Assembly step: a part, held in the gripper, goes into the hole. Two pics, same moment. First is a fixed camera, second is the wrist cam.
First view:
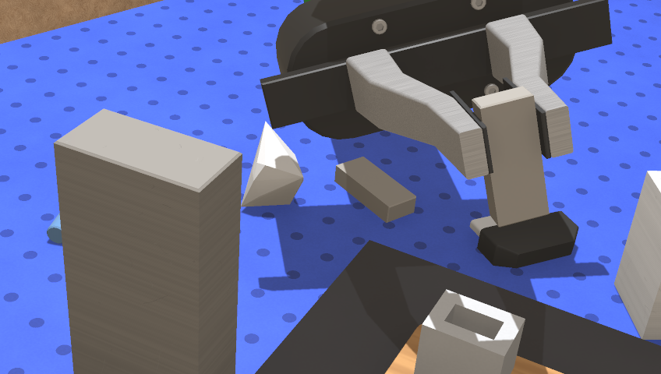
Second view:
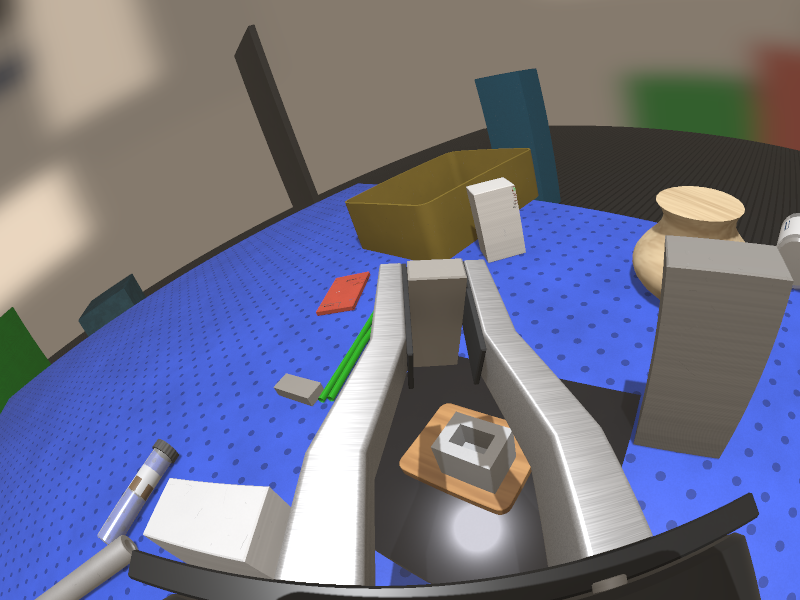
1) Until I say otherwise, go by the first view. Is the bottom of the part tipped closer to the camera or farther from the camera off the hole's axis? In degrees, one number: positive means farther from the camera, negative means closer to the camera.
-4.7
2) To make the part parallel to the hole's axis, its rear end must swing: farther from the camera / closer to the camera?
Closer
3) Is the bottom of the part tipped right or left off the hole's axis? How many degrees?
17.8° right
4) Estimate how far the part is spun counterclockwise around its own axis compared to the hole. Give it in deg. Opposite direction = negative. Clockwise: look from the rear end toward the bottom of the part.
37.1
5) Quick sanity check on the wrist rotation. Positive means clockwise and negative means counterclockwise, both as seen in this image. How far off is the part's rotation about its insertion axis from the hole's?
-37.1°
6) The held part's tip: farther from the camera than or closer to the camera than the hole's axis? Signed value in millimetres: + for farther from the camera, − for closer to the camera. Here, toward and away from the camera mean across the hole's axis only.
-2
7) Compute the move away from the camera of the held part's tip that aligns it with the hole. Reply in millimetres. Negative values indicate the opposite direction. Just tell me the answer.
2
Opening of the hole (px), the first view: (474, 321)
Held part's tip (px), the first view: (519, 215)
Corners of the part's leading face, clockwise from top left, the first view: (491, 216), (538, 204), (547, 214), (499, 227)
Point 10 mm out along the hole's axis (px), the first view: (479, 296)
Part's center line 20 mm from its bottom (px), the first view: (510, 150)
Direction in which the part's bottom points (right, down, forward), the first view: [0.20, 0.89, 0.40]
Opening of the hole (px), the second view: (471, 438)
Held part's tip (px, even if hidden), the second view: (432, 356)
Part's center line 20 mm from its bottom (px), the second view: (434, 312)
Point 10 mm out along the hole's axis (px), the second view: (467, 423)
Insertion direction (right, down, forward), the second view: [0.29, 0.81, 0.50]
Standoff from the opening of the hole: 42 mm
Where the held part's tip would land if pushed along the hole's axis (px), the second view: (457, 433)
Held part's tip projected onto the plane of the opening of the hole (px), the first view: (494, 329)
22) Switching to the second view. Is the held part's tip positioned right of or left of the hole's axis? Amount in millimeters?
5 mm left
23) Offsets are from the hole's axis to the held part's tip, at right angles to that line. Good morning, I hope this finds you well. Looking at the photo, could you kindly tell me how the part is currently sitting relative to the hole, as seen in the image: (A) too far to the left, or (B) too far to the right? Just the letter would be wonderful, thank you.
A
